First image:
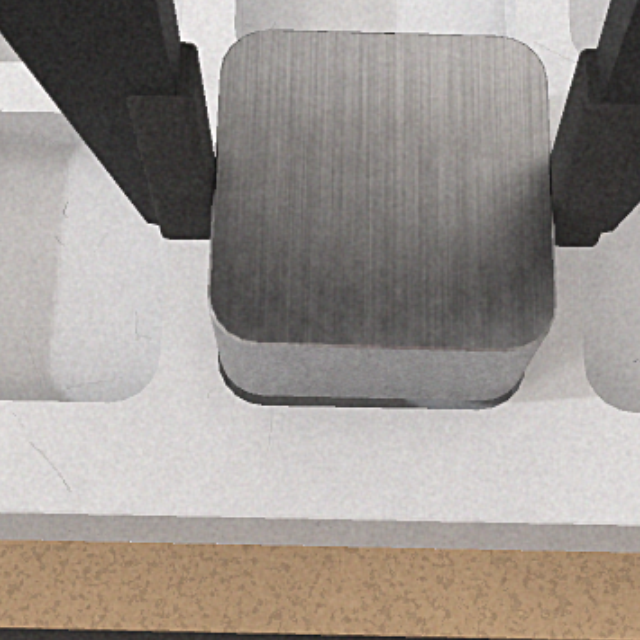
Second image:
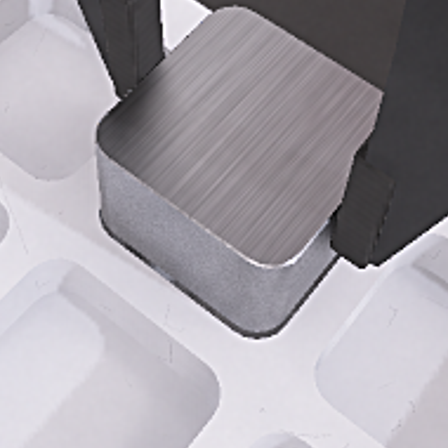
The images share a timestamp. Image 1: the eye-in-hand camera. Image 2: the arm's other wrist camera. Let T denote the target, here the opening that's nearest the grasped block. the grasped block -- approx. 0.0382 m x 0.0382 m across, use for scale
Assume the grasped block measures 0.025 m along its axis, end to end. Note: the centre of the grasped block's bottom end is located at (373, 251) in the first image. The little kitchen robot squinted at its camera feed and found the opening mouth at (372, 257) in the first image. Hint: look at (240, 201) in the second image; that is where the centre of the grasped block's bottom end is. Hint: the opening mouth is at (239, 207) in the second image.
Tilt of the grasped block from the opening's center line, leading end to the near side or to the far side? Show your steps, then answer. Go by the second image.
If it were straight, the grasped block would be seen about 31° from end-on
It's seen about 29° from end-on
Its back end leans 31 - 29 = 2° to the near side, so its leading end points to the far side
So: far side
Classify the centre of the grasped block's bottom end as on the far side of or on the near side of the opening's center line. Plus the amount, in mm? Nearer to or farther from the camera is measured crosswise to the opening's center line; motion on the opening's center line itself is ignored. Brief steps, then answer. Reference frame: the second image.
The second image: leading end at (240, 201), opening at (239, 207)
The first image: leading end at (373, 251), opening at (372, 257)
Let g be the gap along the axis, d the offset away from the second image's camera, and s the offset to the right in the second image
s ≈ -0.1 mm
In the second image it looks 1.0 mm out along the axis: 0.51 g + 0.86 d = 1.0
In the first image it looks 0.7 mm out along the axis: 0.27 g - 0.83 d - 0.48 s = 0.7
Solving: g = 2.1 mm, d = -0.1 mm
So: 0.1 mm to the near side
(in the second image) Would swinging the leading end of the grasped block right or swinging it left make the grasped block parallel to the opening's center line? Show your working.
Leading end at (240, 201)
20 mm back along its center line: (249, 140)
If it were straight, that would be at (254, 139)
The difference has a component of 4.8 px left
At about 6.21 px/mm, that's 4.8 / 6.21 = 0.8 mm
Its back end leans asin(0.8 / 20) = 2° that way, so its leading end points right
So: left
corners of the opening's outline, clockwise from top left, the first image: (229, 115), (519, 120), (527, 410), (215, 404)
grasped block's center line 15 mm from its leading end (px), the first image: (379, 211)
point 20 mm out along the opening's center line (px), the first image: (376, 210)
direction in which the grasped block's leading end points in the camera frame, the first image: [-0.02, 0.38, 0.92]
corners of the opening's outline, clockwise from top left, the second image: (84, 216), (220, 83), (388, 197), (263, 353)
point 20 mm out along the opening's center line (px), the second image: (253, 145)
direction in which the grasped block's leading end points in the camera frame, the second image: [-0.04, 0.56, 0.83]
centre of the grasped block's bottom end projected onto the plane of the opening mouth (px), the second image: (239, 207)
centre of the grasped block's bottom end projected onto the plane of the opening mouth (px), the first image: (373, 256)
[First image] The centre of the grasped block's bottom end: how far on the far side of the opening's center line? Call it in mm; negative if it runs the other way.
0.1
